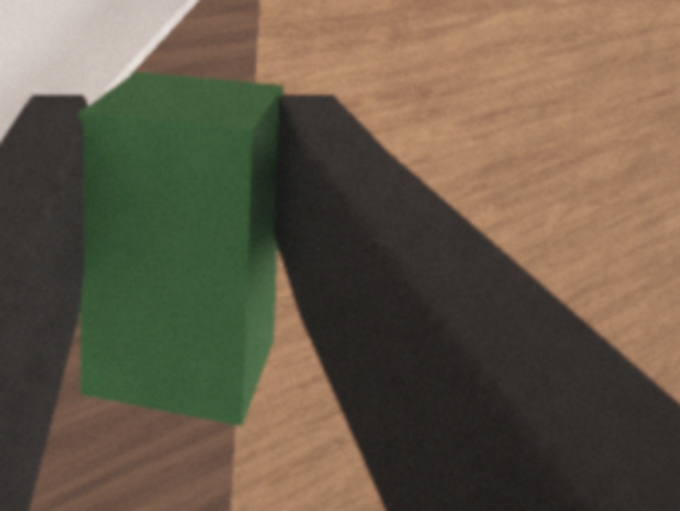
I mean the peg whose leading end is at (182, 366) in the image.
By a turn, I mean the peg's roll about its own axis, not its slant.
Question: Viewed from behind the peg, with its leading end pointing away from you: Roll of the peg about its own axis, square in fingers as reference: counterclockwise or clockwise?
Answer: Clockwise
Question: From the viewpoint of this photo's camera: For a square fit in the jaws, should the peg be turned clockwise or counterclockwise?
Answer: Counterclockwise
